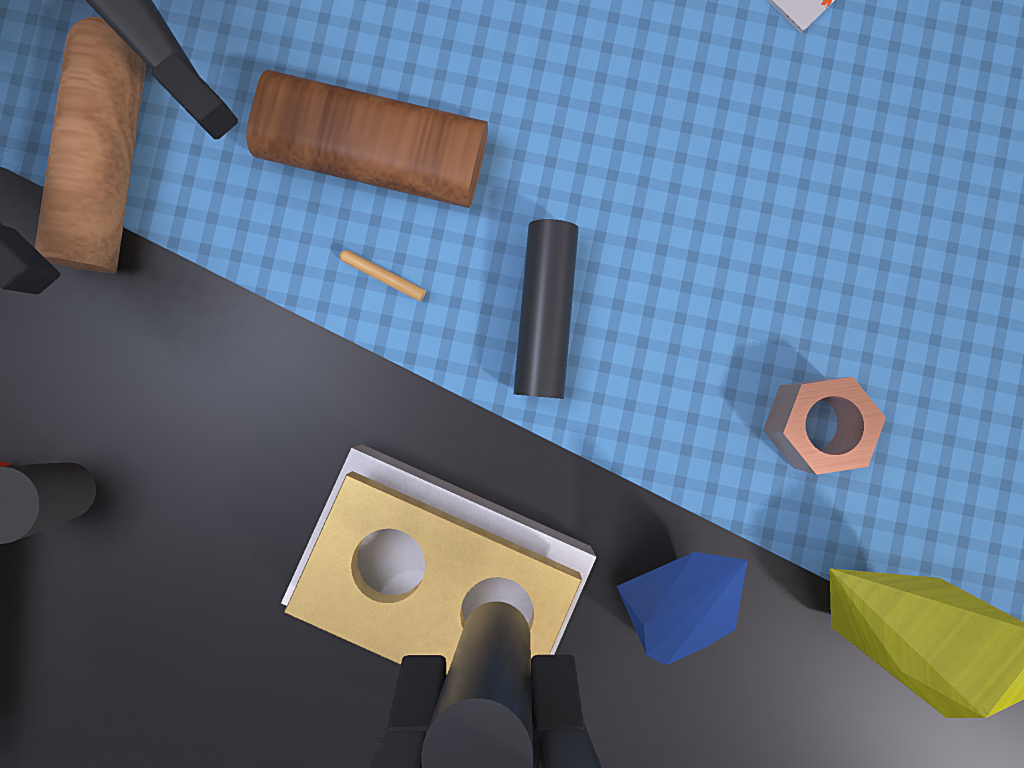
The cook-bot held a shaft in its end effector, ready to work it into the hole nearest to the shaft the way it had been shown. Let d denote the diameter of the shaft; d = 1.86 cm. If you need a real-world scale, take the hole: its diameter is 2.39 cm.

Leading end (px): (496, 636)
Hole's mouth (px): (497, 614)
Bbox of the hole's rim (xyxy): [460, 577, 533, 652]
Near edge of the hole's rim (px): (498, 577)
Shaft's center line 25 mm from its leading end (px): (490, 671)
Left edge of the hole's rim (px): (460, 612)
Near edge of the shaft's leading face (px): (498, 601)
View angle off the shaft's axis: 17°
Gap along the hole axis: 30.1 mm
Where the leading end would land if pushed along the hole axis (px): (498, 598)
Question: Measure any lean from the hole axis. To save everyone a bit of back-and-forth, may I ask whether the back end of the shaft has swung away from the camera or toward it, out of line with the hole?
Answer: Toward
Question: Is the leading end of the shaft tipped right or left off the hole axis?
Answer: Right
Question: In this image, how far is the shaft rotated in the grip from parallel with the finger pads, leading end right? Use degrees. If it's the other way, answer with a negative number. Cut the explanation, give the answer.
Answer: 2
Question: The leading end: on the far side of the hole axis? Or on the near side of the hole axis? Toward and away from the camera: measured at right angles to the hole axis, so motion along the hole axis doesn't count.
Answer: Near side
